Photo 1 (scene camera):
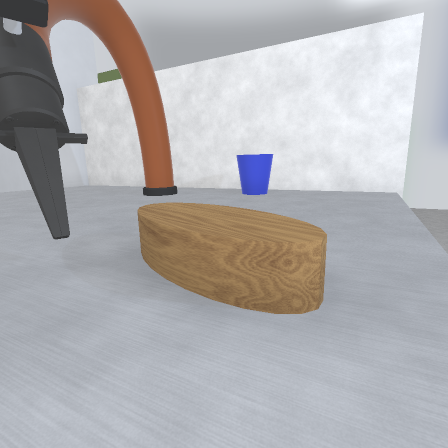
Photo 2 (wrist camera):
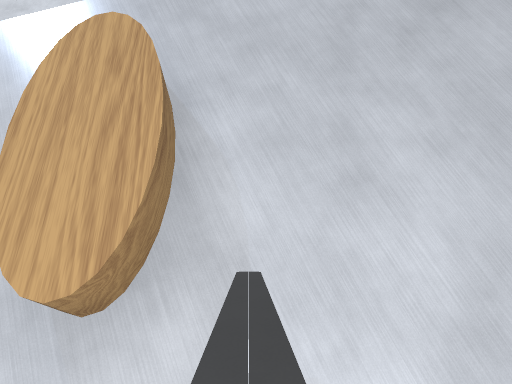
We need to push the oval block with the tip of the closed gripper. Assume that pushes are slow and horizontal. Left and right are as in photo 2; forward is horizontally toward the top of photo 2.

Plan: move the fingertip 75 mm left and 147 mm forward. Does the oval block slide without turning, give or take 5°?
No
